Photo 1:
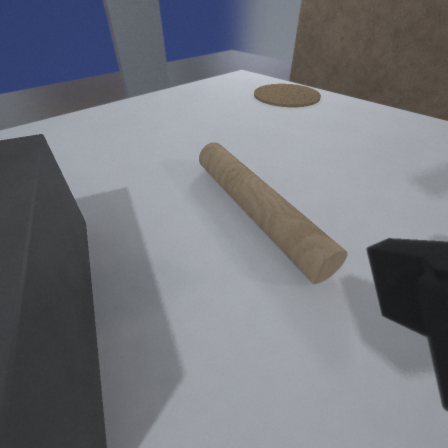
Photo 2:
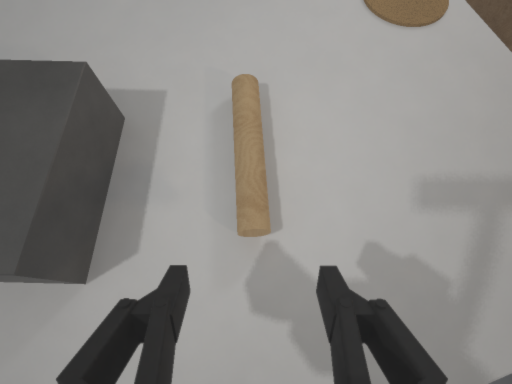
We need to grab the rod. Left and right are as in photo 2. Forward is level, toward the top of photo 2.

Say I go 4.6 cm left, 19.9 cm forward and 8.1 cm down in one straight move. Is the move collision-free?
No.
